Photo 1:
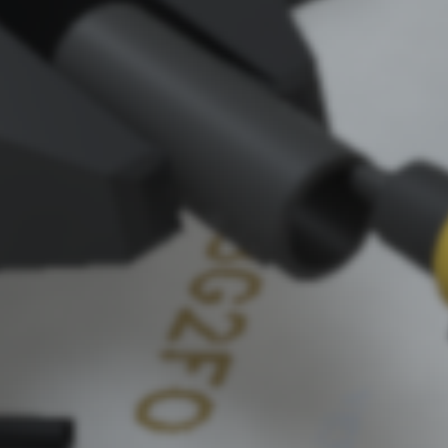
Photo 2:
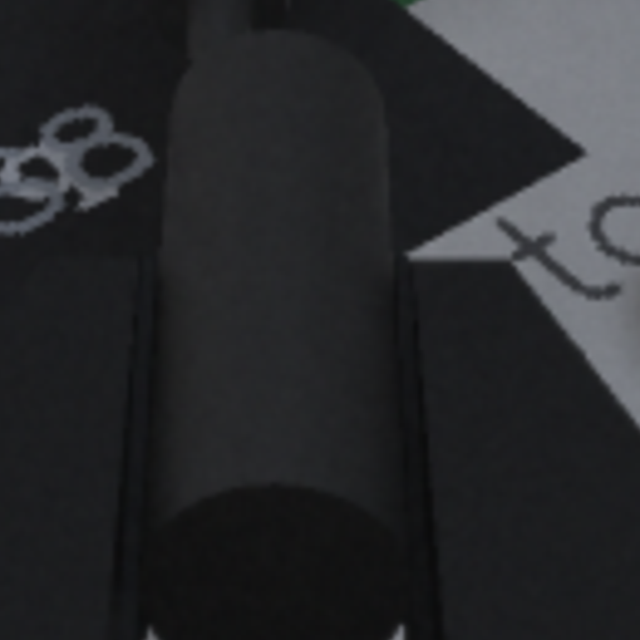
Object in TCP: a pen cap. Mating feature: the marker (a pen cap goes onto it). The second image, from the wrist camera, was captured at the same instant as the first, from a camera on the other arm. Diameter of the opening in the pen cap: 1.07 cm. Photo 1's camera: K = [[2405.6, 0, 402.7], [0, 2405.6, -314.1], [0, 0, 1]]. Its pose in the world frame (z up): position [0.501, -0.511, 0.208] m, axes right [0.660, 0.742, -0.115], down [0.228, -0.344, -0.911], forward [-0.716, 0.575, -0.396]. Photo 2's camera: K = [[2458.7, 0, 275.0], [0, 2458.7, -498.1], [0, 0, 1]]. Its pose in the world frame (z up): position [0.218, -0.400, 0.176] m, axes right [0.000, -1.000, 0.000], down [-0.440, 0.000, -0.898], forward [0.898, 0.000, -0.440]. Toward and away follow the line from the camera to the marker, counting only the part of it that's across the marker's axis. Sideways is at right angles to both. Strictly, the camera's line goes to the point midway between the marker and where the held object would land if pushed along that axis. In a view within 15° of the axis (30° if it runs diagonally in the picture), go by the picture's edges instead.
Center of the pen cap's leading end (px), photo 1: [331, 218]
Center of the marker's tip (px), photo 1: [362, 177]
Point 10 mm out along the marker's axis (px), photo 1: [297, 139]
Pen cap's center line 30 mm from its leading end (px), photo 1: [148, 94]
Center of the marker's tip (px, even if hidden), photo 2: [217, 74]
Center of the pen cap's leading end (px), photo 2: [277, 116]
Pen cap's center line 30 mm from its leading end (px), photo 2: [275, 466]
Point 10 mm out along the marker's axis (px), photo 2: [213, 181]
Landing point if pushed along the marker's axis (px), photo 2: [277, 109]
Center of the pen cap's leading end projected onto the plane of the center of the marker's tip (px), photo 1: [336, 221]
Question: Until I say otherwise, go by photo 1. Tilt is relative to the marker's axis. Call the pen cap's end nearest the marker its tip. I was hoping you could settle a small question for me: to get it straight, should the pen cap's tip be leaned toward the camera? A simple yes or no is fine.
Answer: Yes
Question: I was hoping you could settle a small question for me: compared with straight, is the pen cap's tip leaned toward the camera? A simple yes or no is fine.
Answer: No
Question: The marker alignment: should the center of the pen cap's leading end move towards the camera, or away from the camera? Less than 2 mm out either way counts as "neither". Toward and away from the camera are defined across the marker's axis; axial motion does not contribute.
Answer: neither
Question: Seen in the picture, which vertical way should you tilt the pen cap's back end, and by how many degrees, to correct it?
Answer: Down, 2.3°
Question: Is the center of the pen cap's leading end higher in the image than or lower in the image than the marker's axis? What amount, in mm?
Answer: Lower, 4.9 mm
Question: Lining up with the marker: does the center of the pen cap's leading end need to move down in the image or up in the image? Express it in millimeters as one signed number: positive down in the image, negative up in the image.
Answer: -4.9
